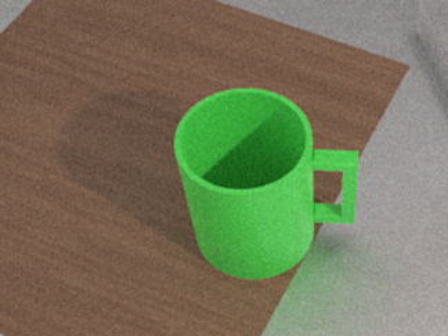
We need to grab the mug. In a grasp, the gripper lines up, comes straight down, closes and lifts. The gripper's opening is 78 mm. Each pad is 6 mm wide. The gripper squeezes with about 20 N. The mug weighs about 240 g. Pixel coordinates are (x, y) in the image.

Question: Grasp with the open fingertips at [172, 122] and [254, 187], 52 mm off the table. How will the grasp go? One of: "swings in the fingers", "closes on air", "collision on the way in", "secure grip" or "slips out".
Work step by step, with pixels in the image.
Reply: Way in: clear.
The fingers overlap it by 43 mm from their tips.
Width at the pads: 3 mm
Once gripped, the pads press on it about 5° from head-on.
Weight: about 240 g
Center of mass: [260, 194], 43 mm horizontally from the middle of where it's gripped
The pads can hold that.
Answer: secure grip
